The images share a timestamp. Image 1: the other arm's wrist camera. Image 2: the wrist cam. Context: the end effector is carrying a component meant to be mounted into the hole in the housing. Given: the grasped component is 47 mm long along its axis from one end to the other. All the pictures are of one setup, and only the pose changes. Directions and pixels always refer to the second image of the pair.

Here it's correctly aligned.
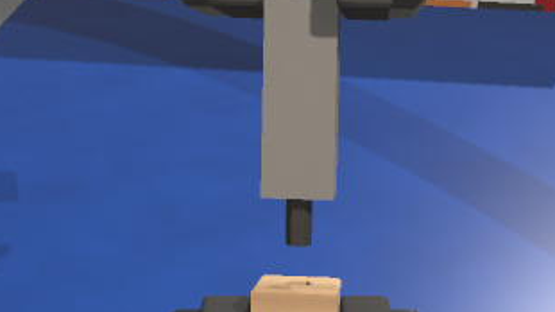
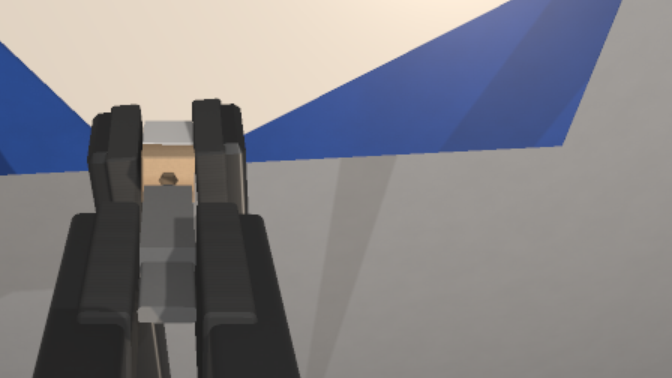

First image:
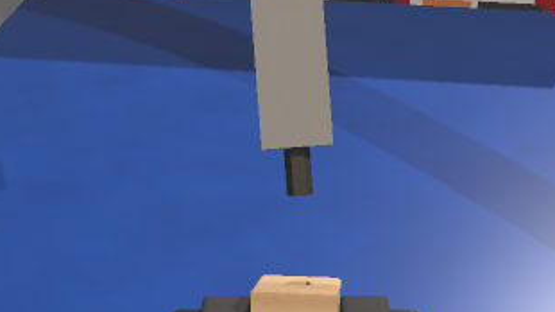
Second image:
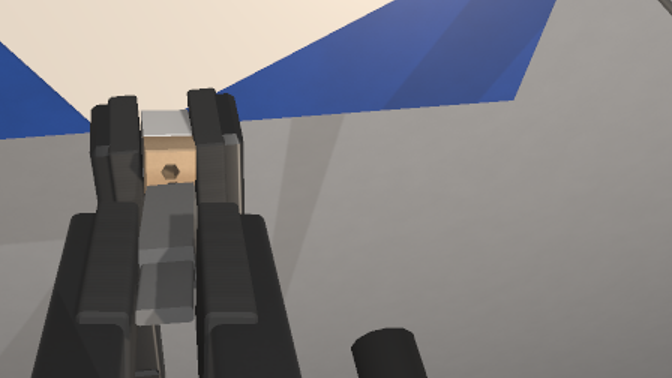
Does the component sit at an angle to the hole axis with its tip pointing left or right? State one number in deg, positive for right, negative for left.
5
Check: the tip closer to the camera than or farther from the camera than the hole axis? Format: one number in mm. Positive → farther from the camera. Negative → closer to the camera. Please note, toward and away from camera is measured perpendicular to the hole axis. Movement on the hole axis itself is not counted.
-2
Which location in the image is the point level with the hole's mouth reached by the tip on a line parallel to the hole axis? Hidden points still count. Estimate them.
x=170, y=163

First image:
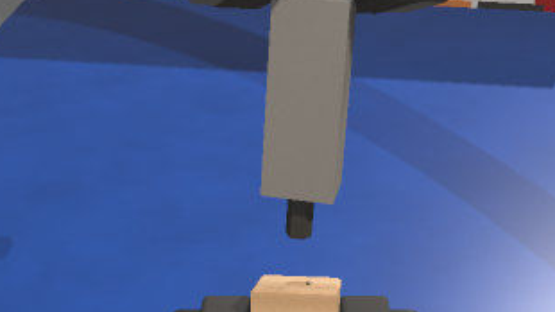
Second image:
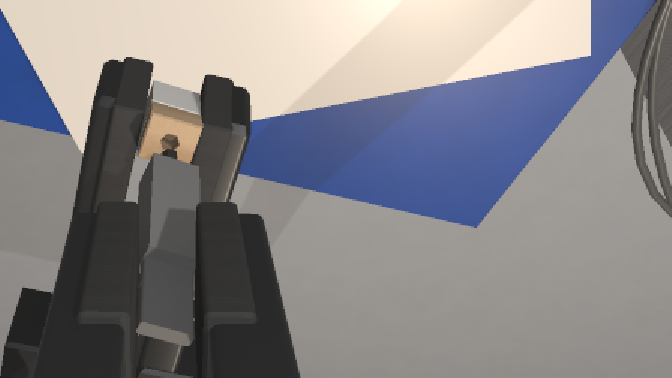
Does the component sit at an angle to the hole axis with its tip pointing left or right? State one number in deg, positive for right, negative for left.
1
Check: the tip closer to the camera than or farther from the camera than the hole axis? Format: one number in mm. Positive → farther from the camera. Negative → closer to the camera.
0
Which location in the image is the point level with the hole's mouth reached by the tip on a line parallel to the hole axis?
x=169, y=143

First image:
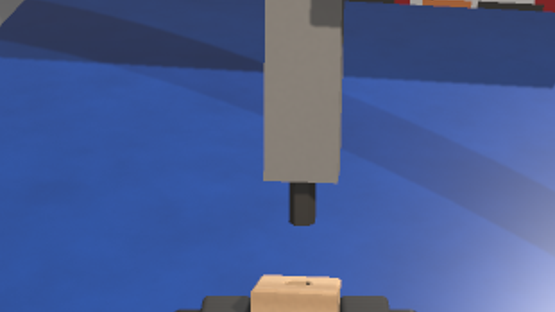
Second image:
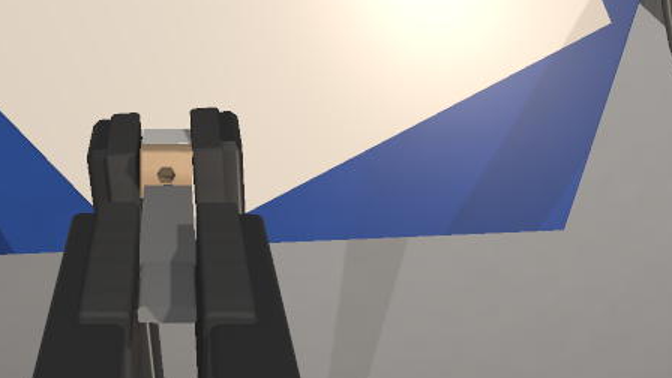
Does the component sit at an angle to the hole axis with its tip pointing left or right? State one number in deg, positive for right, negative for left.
0
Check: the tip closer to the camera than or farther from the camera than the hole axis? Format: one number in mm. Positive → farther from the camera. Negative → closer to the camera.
1
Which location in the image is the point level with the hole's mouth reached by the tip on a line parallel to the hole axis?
x=168, y=180
